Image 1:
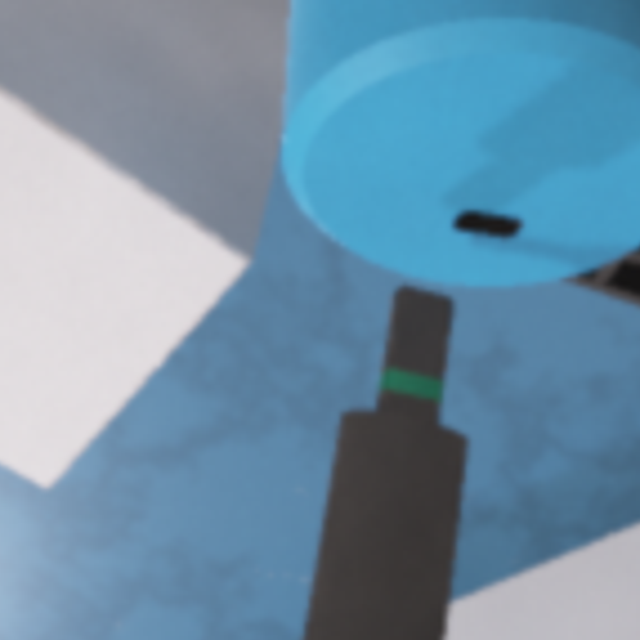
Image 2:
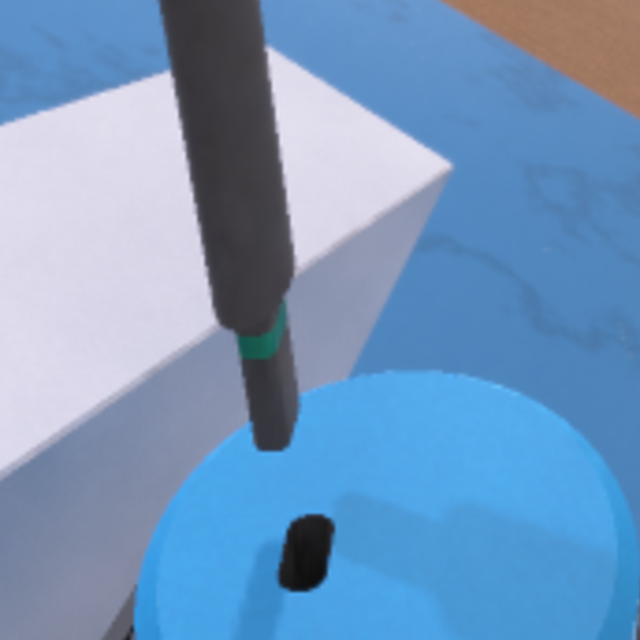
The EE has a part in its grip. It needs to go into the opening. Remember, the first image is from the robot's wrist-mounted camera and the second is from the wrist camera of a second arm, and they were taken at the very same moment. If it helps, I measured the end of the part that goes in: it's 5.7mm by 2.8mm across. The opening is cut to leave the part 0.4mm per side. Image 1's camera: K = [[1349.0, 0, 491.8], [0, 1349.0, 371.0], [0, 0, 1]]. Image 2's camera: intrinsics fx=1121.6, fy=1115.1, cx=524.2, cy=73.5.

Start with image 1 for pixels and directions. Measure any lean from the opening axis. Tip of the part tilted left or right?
Right
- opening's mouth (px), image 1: [487, 224]
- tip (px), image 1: [424, 297]
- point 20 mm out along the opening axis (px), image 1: [493, 415]
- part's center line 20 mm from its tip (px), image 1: [395, 498]
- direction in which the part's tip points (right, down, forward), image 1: [0.10, -0.87, 0.48]
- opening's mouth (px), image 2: [306, 551]
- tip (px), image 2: [278, 426]
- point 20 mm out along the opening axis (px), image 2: [276, 363]
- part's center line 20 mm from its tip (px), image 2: [243, 202]
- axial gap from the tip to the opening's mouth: 7 mm
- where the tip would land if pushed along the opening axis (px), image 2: [288, 490]
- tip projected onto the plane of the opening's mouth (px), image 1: [424, 229]
